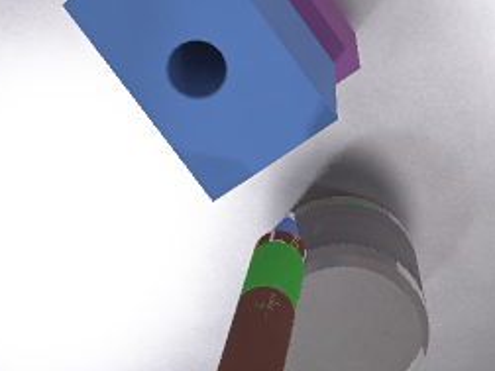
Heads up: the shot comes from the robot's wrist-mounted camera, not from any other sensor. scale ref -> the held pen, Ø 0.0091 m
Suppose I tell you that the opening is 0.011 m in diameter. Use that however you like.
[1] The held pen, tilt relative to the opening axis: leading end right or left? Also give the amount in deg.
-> right, 4°

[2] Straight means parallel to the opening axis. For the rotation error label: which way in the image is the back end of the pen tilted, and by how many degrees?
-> Left, 4°

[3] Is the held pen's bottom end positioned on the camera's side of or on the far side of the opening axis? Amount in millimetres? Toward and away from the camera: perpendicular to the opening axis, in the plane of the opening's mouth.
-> far side, 21 mm

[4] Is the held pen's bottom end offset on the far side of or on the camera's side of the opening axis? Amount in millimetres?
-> far side, 21 mm

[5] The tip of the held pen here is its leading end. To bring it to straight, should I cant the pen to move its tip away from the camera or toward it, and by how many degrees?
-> Tip away from the camera, 4°

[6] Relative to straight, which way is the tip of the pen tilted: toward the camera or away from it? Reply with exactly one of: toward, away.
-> toward
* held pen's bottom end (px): x=290, y=214
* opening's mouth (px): x=196, y=69
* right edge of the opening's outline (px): x=225, y=75
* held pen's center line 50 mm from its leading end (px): x=253, y=358
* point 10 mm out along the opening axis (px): x=191, y=83
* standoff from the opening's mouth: 10 mm
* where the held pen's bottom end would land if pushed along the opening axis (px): x=291, y=195
